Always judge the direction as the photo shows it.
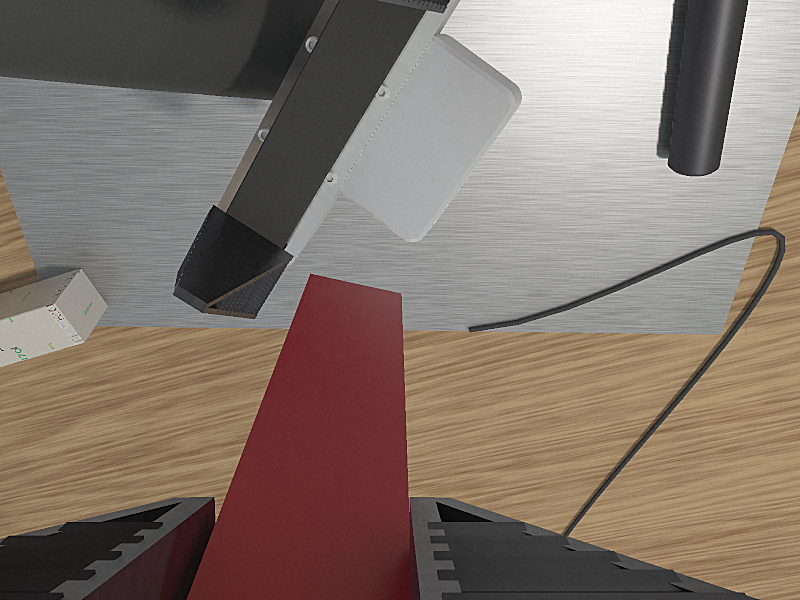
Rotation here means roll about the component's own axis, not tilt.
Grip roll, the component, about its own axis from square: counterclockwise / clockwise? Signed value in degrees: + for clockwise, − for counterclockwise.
13
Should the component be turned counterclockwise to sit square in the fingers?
Yes
